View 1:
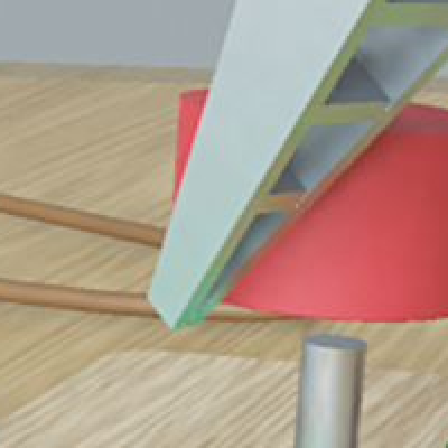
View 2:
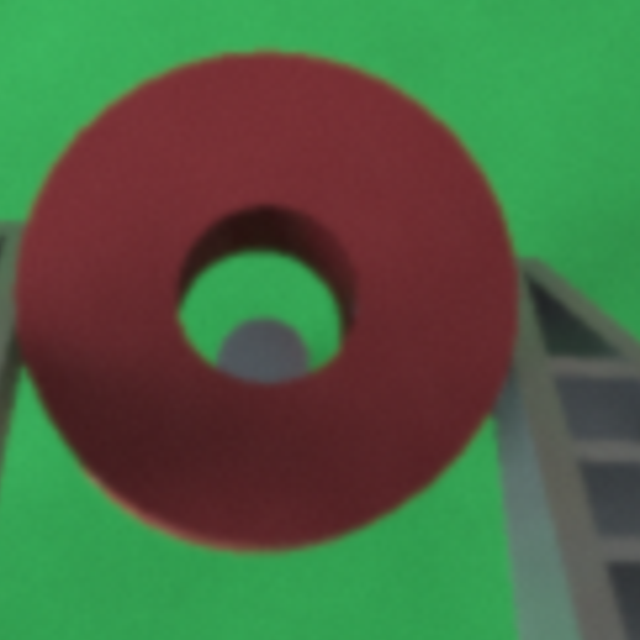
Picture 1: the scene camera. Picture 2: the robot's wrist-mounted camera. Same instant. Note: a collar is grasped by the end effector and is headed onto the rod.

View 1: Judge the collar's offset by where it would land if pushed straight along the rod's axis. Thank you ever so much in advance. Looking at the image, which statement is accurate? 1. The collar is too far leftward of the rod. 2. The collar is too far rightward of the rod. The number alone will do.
1
